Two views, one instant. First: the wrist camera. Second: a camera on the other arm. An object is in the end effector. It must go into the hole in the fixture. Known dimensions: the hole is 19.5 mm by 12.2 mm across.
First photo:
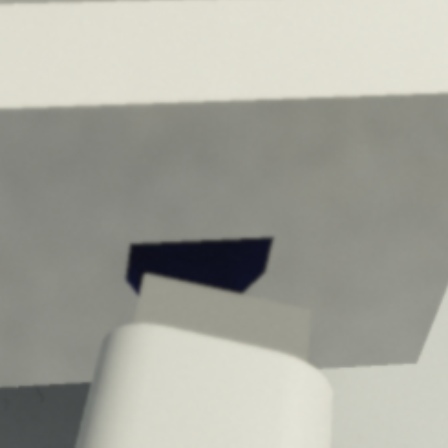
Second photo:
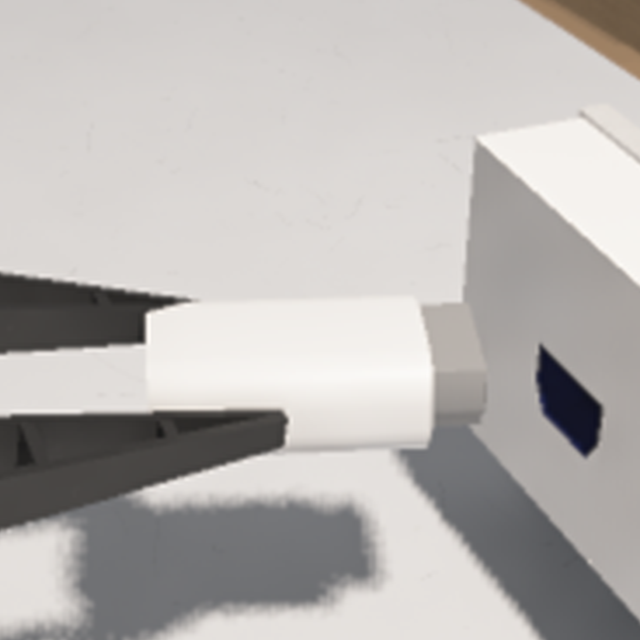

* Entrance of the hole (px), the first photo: (196, 270)
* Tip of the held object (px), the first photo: (220, 321)
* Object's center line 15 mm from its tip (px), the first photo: (204, 434)
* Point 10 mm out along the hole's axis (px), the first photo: (213, 332)
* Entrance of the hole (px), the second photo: (567, 405)
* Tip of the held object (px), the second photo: (476, 367)
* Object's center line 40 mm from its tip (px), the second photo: (207, 378)
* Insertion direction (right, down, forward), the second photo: [0.85, -0.23, 0.48]
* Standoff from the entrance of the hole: 16.1 mm
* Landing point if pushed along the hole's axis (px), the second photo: (567, 345)
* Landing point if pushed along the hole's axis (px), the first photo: (191, 219)
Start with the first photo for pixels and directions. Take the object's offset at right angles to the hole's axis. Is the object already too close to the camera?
Yes
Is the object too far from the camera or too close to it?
Too close to the camera, by 10.3 mm.
